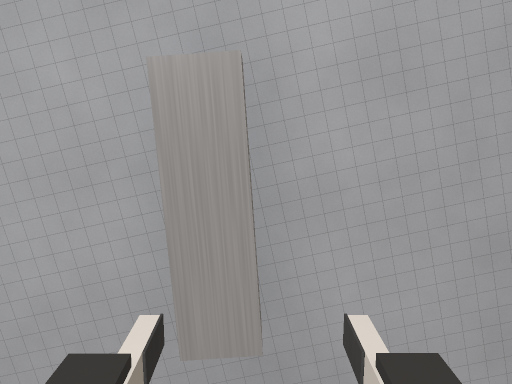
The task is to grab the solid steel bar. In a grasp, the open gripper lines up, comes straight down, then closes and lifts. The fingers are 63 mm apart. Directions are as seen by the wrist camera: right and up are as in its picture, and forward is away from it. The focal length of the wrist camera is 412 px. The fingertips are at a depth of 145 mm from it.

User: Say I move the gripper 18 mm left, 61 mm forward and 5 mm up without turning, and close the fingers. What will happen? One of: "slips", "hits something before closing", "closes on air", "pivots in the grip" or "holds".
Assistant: pivots in the grip
